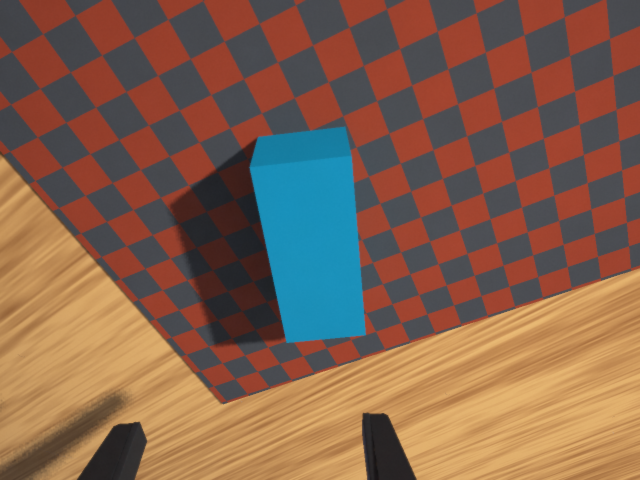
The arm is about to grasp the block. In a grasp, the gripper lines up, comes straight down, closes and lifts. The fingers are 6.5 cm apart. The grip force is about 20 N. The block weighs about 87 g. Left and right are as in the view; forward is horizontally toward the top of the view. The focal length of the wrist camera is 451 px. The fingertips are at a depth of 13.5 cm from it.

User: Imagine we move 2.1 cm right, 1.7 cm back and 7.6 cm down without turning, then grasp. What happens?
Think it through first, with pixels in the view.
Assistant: Open fingertips: (247, 307) and (388, 301)
Their height above the table: 1.9 cm
Way in: clear.
The fingers overlap it by 1.2 cm from their tips.
Width at the pads: 3.5 cm
Once gripped, the pads press on it head-on.
Weight: about 87 g
Center of mass: (314, 240), 3.3 cm horizontally from the middle of where it's gripped
The pads can hold that.
Answer: It's held firmly, and lifts cleanly.

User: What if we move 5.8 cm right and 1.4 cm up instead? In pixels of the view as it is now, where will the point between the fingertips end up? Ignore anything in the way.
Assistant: (459, 465)
